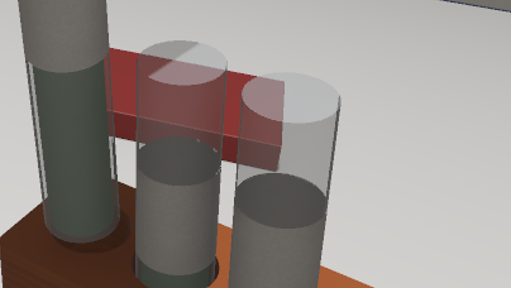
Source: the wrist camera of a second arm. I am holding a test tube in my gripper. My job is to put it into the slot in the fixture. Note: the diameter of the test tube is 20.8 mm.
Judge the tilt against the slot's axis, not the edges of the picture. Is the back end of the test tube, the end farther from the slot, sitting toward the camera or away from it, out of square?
Toward the camera
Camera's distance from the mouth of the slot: 28.4 cm
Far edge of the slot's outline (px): x=90, y=200
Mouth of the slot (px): x=90, y=226
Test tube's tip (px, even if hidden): x=82, y=219
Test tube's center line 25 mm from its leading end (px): x=75, y=148
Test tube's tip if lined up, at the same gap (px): x=90, y=213
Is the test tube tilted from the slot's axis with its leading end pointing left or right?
Right
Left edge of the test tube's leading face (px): x=48, y=220
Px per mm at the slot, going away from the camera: 2.3
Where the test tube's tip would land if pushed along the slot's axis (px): x=82, y=232
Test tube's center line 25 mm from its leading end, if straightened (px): x=80, y=145
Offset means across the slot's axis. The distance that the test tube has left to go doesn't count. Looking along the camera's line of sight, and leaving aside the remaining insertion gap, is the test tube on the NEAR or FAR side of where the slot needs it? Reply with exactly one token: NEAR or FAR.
NEAR
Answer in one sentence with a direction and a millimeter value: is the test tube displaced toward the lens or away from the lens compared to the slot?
It is displaced 2.6 mm toward the lens.
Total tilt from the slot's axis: 4°
